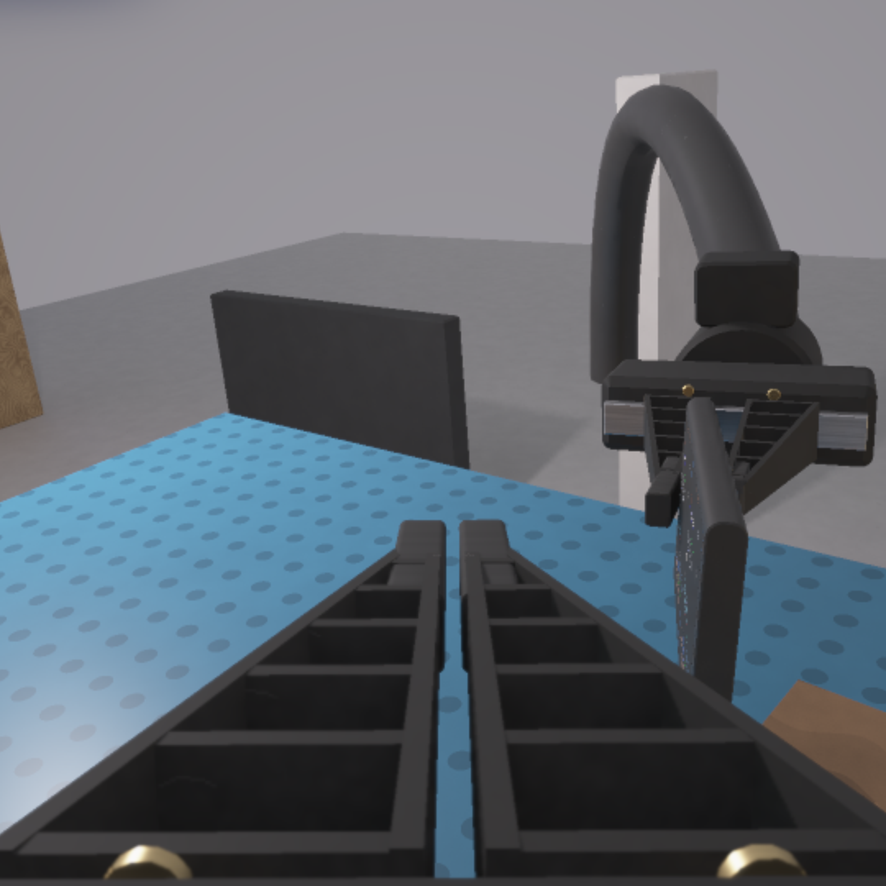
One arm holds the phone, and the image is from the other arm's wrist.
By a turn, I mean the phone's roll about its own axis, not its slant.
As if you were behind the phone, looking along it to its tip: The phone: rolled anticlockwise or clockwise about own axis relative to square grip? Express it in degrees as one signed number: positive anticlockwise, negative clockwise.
3
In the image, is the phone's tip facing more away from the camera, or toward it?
Toward
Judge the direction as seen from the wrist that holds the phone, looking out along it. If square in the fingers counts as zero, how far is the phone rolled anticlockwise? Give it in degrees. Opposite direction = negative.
3
